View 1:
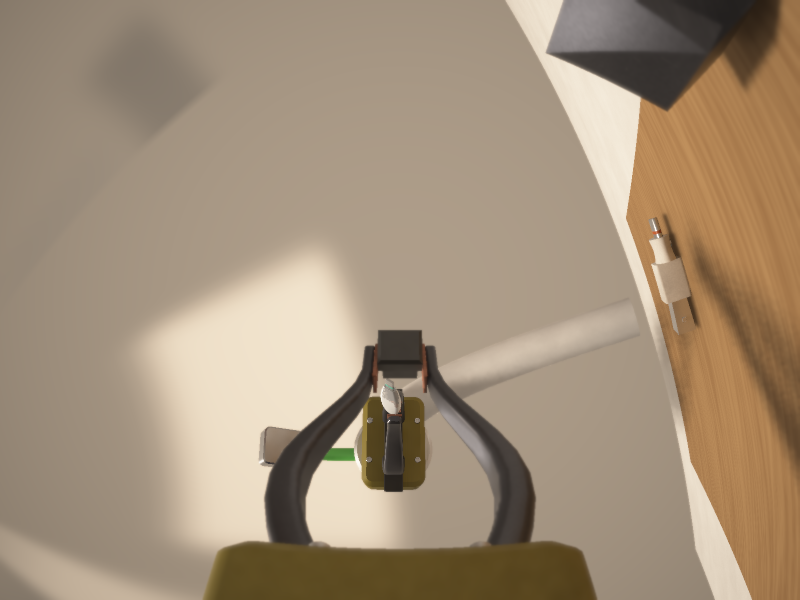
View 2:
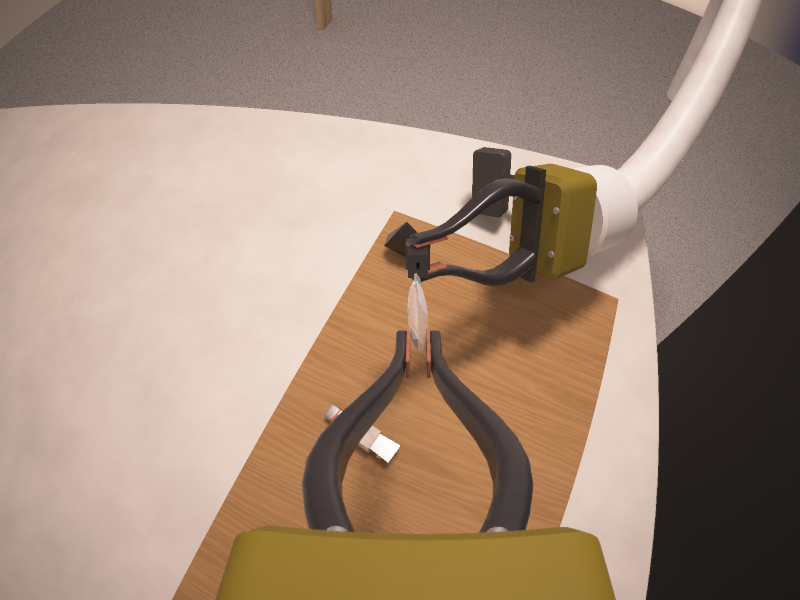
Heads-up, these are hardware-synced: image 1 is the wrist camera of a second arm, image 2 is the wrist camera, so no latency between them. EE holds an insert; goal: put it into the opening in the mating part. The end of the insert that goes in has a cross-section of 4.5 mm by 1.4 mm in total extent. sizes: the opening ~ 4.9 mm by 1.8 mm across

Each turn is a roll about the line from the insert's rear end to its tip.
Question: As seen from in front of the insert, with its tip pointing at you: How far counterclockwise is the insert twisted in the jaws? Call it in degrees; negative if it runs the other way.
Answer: -31.6
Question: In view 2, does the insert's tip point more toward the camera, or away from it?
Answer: Away
